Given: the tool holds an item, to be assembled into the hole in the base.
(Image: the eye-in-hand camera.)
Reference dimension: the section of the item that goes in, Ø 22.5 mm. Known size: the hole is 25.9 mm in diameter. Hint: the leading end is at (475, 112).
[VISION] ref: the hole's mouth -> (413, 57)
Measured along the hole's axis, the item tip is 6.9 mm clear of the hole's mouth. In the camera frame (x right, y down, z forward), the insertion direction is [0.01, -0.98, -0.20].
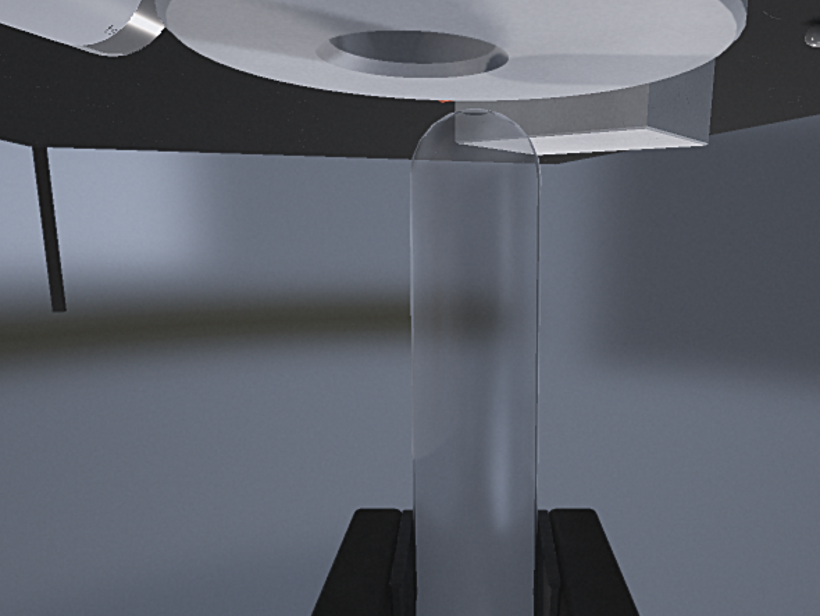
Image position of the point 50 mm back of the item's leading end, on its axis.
(475, 401)
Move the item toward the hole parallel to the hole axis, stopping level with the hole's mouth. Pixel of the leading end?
(475, 68)
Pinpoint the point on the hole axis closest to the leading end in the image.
(413, 104)
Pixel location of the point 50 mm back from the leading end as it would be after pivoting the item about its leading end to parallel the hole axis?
(472, 394)
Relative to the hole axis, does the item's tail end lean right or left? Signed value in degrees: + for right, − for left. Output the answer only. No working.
0.4
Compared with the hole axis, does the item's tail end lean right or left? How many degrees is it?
right, 0.4°
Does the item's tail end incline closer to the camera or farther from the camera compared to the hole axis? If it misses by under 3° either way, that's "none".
closer
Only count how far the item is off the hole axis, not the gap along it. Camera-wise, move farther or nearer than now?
Nearer
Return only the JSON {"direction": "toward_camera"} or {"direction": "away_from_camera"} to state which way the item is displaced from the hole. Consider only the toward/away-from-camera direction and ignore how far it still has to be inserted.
{"direction": "away_from_camera"}
